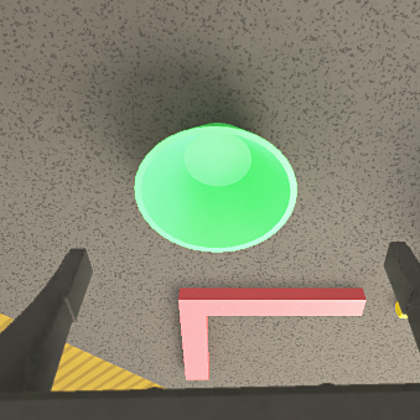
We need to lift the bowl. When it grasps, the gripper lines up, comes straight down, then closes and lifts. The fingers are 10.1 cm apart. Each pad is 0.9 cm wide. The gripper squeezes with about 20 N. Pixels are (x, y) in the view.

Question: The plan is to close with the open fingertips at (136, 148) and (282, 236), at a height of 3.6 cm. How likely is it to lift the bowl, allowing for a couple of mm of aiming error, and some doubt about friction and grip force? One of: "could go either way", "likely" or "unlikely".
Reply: could go either way
